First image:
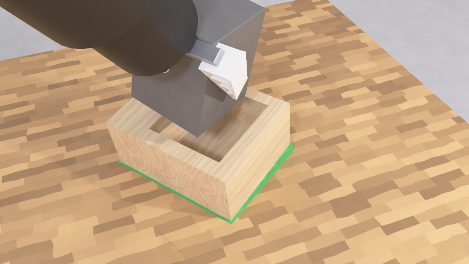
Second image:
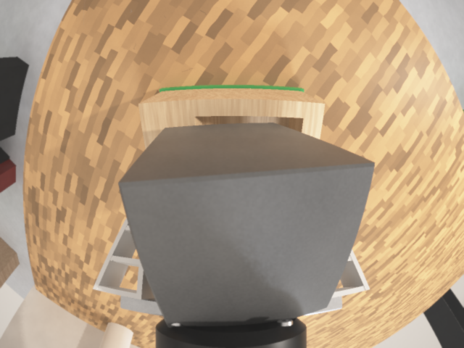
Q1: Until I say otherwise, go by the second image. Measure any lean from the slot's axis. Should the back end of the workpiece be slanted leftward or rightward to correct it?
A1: It should be slanted leftward.

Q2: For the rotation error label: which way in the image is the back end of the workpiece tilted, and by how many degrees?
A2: Right, 11°

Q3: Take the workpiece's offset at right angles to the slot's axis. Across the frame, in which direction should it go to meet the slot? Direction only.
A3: right

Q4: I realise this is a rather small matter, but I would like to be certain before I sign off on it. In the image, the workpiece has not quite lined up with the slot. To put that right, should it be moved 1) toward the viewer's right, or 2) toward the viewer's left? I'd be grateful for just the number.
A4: 1

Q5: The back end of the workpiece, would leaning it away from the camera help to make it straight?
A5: Yes

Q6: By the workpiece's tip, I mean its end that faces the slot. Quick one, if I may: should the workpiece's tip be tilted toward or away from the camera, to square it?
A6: Toward

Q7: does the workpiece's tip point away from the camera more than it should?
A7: yes
